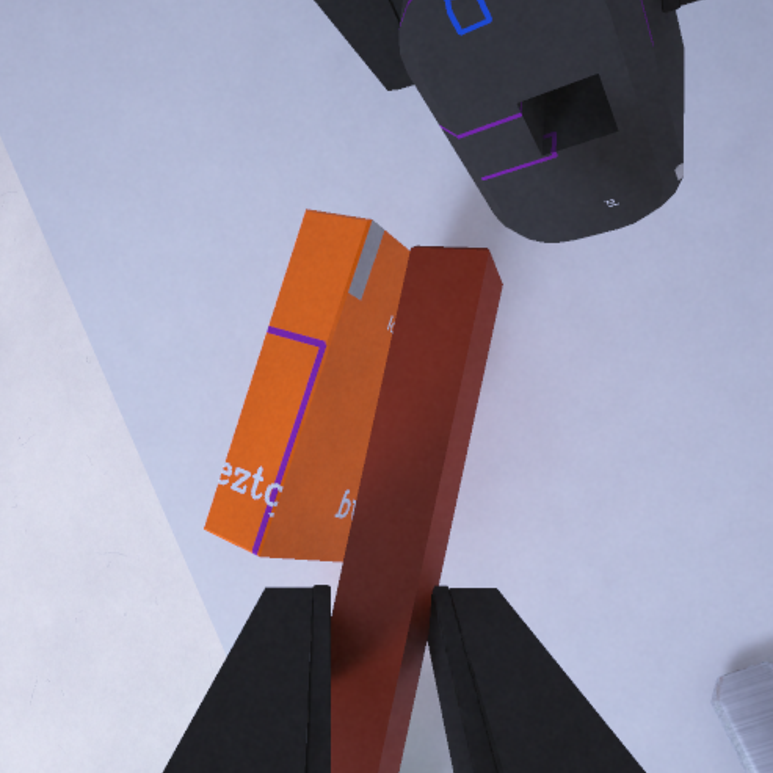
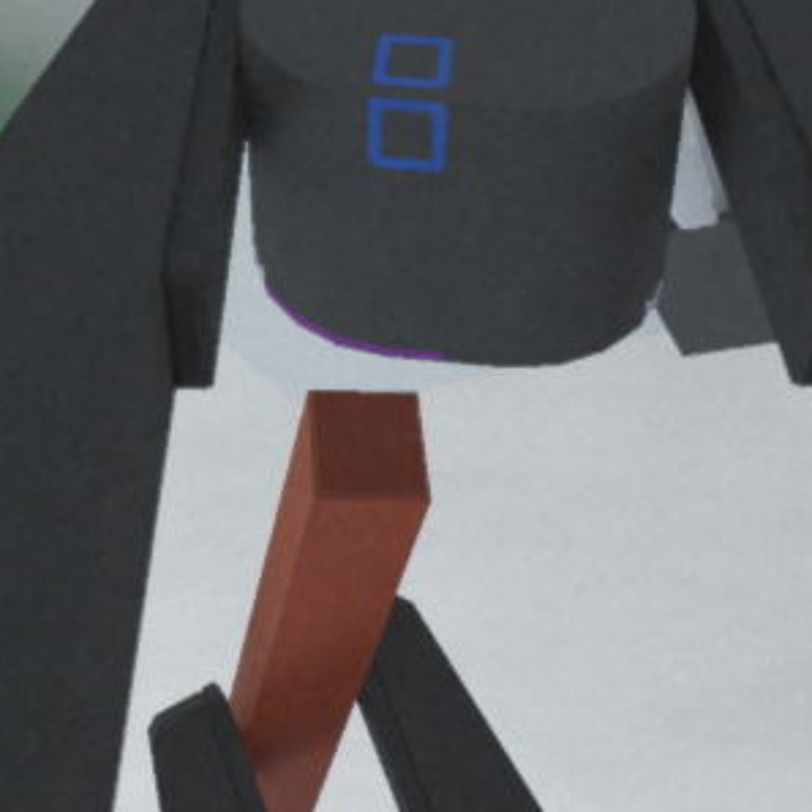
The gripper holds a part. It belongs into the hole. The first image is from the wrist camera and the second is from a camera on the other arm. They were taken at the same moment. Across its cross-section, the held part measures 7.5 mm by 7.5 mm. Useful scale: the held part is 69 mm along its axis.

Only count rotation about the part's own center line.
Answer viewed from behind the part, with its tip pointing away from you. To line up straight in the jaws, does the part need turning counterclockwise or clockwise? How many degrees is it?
clockwise, 22 degrees

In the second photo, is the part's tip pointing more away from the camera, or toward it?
toward

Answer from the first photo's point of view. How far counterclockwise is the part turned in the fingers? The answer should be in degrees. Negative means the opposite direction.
22

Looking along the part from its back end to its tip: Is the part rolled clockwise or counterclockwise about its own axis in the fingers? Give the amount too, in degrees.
counterclockwise, 22 degrees
